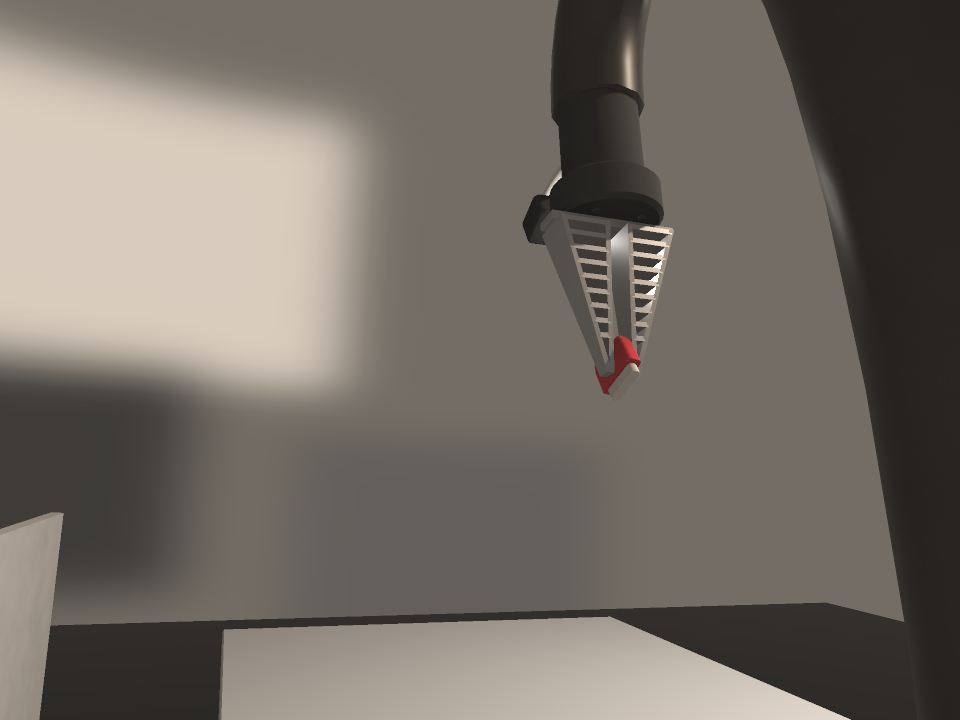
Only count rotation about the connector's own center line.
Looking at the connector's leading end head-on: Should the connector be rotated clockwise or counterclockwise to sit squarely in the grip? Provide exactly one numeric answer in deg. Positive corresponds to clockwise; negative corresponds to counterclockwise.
-10.8

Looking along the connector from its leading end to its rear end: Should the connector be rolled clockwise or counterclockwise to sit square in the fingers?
counterclockwise

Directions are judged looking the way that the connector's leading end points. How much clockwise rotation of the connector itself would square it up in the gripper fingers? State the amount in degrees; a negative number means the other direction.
10.8

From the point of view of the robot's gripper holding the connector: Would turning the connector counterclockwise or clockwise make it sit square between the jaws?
clockwise
